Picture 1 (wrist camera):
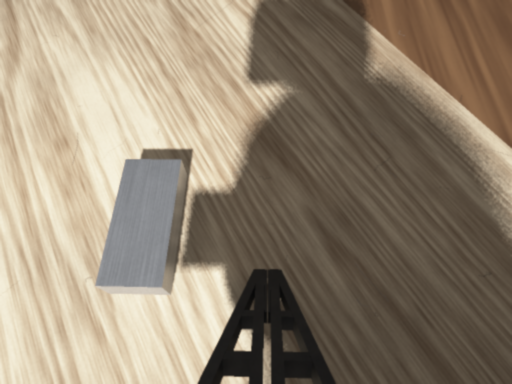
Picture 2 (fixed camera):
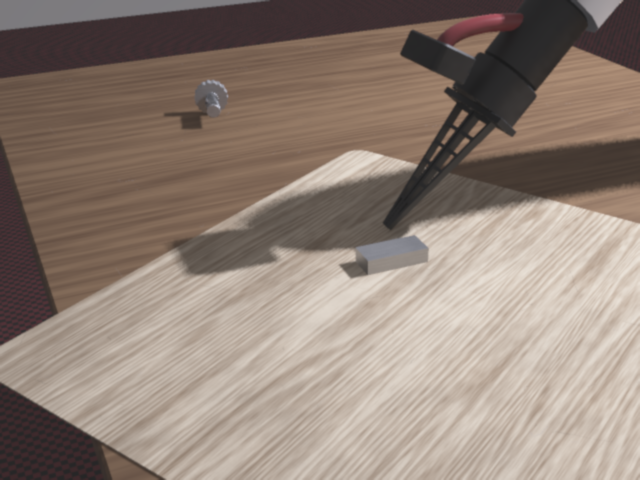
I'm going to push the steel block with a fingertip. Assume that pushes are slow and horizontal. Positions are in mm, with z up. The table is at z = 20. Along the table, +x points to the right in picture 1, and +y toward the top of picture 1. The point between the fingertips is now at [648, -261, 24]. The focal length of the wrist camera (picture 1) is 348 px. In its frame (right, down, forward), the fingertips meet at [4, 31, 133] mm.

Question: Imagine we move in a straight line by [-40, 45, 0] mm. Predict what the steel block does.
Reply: It slides, and turns counterclockwise by about 20° (seen from above).

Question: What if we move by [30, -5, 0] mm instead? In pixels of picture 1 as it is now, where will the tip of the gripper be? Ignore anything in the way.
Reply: [346, 287]
